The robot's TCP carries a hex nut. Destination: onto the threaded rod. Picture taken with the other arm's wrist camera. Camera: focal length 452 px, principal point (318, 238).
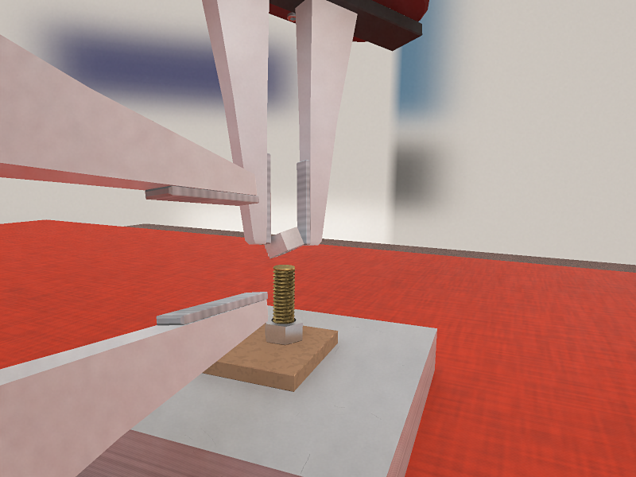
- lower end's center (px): (286, 252)
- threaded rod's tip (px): (284, 266)
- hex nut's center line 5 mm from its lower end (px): (281, 239)
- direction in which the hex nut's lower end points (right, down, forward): [0.39, 0.92, -0.03]
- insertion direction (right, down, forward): [-0.02, 0.99, 0.15]
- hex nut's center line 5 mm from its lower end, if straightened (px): (287, 238)
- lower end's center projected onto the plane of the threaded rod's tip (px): (286, 266)
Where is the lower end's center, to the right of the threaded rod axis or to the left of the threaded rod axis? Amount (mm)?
right, 1 mm
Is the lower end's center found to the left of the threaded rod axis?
no
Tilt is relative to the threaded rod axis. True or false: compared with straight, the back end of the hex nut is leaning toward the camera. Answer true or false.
false
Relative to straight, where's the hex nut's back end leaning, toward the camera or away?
It's leaning away from the camera.
